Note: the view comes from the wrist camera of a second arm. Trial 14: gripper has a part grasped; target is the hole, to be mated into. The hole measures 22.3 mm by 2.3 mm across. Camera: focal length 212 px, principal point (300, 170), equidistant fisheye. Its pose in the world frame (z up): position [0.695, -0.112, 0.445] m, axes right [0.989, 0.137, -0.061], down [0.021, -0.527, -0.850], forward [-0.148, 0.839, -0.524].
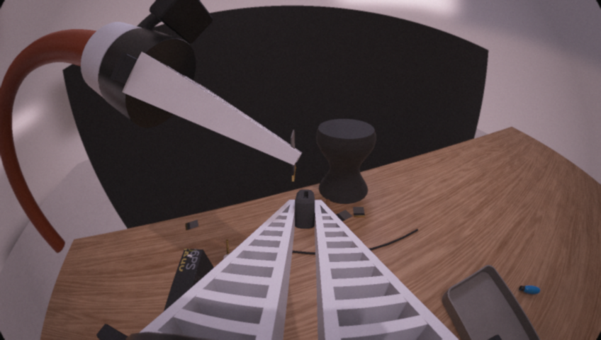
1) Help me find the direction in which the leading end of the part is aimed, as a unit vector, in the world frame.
[-0.02, -0.15, -0.99]
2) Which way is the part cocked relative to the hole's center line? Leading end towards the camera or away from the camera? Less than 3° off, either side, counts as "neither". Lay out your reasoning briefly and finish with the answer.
If it were straight, the part would be seen about 83° from end-on
It's seen about 66° from end-on
Its tail end leans 83 - 66 = 17° towards the camera, so its leading end points away from the camera
Answer: Away
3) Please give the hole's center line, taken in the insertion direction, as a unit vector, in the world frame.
[0.00, -0.45, -0.90]
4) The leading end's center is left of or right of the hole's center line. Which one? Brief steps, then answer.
Leading end at (294, 174), hole at (305, 194)
Gap along the axis ≈ 11.2 mm
Pushed straight in, it lands at (293, 190)
Its miss has a component of 11.9 px left
Scale that way ≈ 1.54 px/mm
Offset = 11.9 / 1.54 = 7.7 mm
Answer: Left
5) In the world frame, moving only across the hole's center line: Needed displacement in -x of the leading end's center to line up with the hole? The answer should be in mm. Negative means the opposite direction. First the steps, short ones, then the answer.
Move right ≈ 7.8 mm, along [0.99, 0.14, -0.07]
Move away from the camera ≈ -10.0 mm, along [-0.15, 0.88, -0.44]
x: 7.8 × 0.99 + -10.0 × -0.15 = 9.2 mm
Answer: -9.2
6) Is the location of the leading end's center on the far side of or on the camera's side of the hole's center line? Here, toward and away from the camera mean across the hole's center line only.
Far side
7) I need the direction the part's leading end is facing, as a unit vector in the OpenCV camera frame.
[0.02, 0.92, 0.39]
